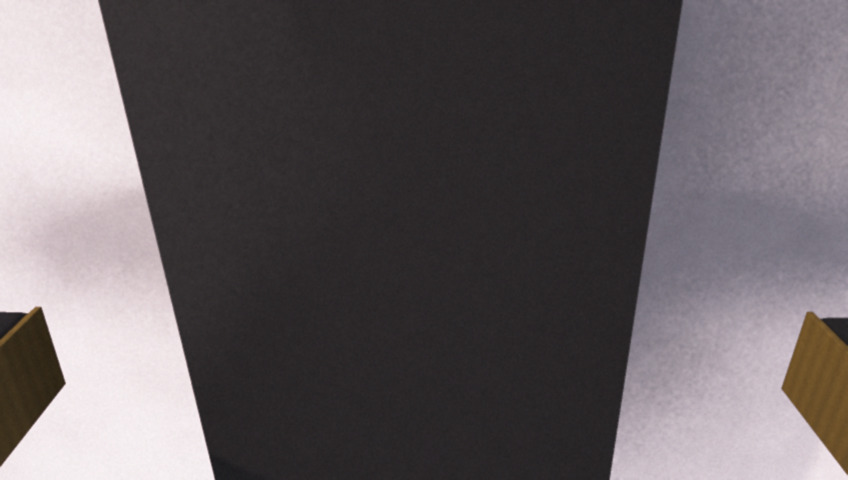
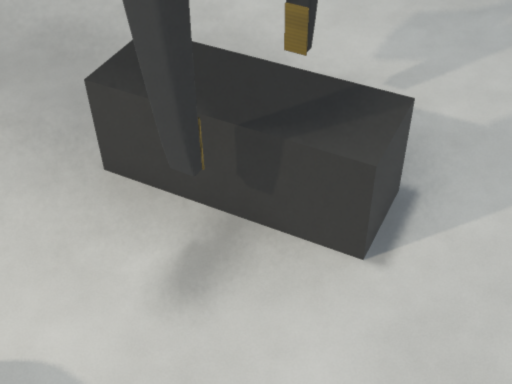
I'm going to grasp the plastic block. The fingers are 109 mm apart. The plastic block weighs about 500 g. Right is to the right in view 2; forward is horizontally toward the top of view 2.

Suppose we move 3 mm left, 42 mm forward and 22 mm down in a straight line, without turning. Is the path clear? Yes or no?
No
